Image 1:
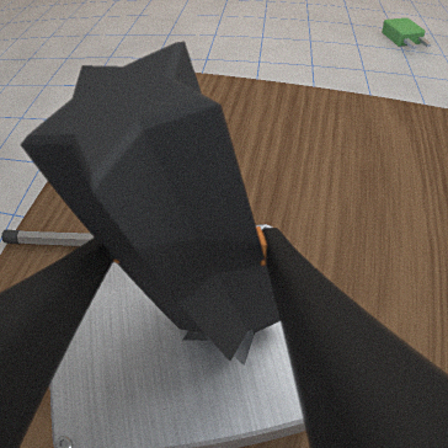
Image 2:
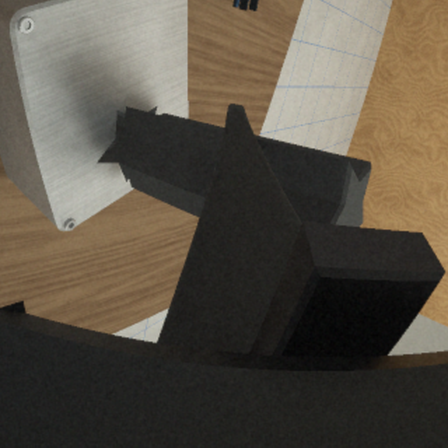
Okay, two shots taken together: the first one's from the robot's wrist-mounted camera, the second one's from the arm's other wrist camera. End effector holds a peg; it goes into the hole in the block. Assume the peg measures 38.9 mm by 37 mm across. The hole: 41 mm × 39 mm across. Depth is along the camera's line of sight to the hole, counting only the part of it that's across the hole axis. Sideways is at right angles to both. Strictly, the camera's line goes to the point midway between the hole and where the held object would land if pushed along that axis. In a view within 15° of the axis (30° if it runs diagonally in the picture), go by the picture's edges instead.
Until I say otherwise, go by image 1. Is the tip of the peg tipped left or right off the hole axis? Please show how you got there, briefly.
Tip at (229, 311)
50 mm back along its center line: (193, 248)
If it were straight, that would be at (226, 240)
The difference has a component of 33.5 px left
At about 3.64 px/mm, that's 33.5 / 3.64 = 9.2 mm
Its back end leans asin(9.2 / 50) = 11° that way, so its tip points right
Answer: Right
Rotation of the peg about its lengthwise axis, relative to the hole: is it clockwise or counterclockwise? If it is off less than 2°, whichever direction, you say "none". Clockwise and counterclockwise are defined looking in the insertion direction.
Clockwise
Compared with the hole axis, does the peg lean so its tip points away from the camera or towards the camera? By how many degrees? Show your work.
Tip at (229, 311)
50 mm back along its center line: (193, 248)
If it were straight, that would be at (226, 240)
The difference has a component of 4.9 px towards the camera
At about 3.04 px/mm, that's 4.9 / 3.04 = 1.6 mm
Its back end leans asin(1.6 / 50) = 2° that way, so its tip points away from the camera
Answer: Away, 2°
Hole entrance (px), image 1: (231, 314)
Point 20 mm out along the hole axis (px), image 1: (230, 292)
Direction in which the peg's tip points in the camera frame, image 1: [0.22, 0.67, 0.70]
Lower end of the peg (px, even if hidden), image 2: (137, 144)
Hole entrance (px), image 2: (132, 142)
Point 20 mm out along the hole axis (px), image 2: (162, 159)
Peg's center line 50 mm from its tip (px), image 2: (221, 172)
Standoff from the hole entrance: 3.5 mm
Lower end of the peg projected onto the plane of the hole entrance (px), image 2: (132, 141)
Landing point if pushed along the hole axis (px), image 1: (230, 314)
